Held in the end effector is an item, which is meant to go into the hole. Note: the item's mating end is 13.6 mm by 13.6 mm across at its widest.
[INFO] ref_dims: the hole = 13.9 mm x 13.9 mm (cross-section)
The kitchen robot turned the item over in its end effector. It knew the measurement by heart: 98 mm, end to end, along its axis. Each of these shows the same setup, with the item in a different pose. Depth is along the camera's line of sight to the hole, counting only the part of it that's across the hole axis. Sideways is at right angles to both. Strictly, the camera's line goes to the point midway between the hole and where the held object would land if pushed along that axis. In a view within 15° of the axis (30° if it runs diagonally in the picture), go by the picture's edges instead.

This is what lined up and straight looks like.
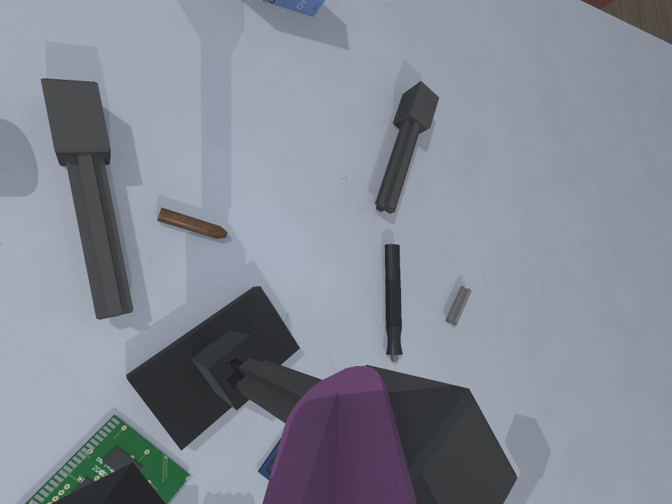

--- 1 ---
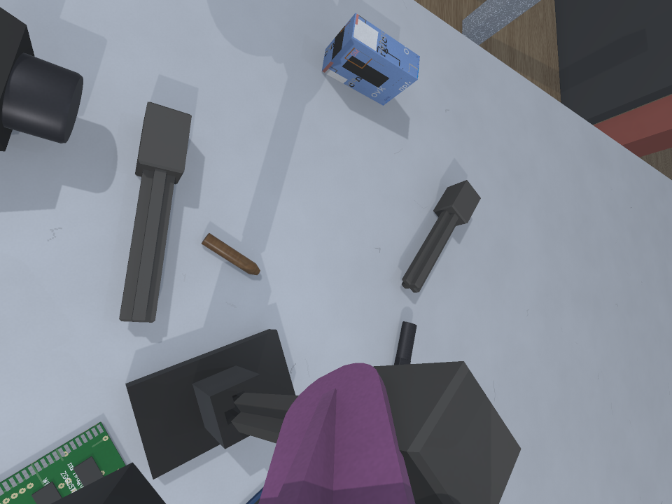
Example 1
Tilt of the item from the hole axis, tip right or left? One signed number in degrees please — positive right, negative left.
-2

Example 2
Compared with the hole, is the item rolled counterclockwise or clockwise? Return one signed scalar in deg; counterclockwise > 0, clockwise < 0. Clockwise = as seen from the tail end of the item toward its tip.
18
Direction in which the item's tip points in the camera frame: [-0.55, 0.28, 0.79]
